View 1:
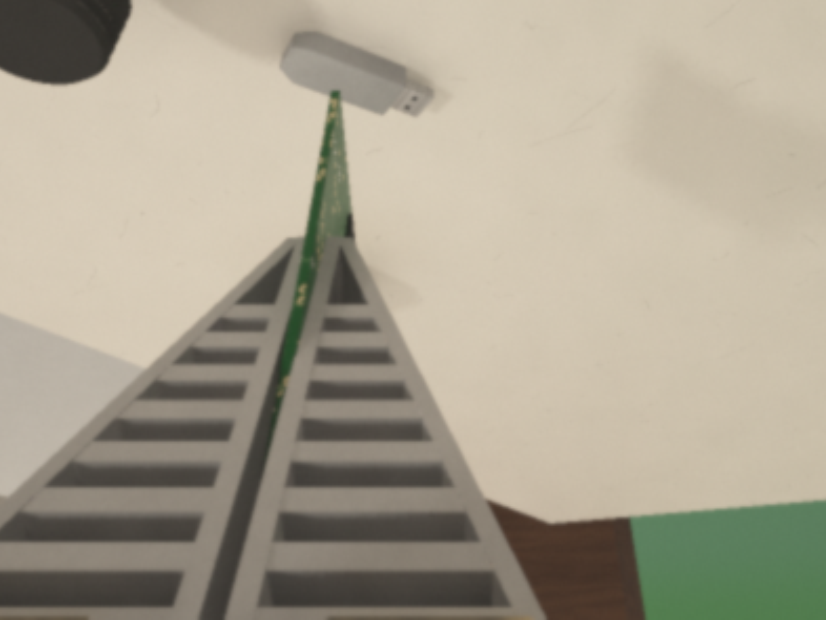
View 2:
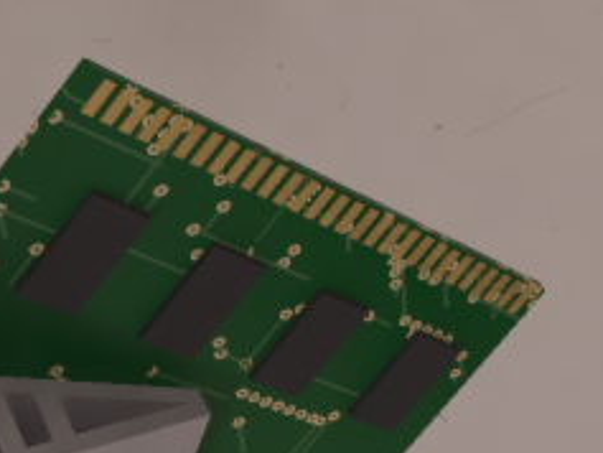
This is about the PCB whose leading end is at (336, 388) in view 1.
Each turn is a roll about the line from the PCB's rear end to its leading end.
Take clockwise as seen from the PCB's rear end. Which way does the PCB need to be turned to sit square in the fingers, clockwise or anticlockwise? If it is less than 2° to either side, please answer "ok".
ok
